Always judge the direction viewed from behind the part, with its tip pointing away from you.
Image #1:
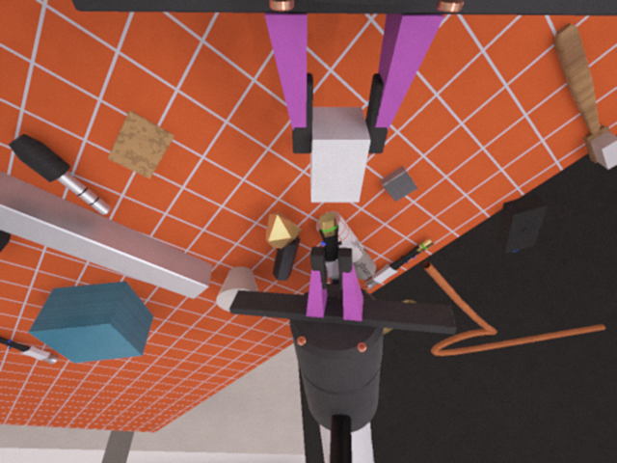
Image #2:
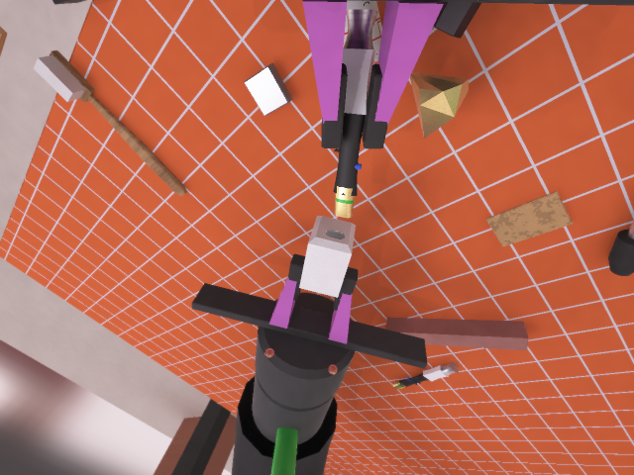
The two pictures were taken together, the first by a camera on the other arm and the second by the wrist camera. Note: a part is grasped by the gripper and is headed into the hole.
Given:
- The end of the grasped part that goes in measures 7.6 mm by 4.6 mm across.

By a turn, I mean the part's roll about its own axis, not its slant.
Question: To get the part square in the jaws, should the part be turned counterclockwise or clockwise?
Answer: counterclockwise
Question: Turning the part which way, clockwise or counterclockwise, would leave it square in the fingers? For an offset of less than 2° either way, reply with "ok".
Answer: counterclockwise
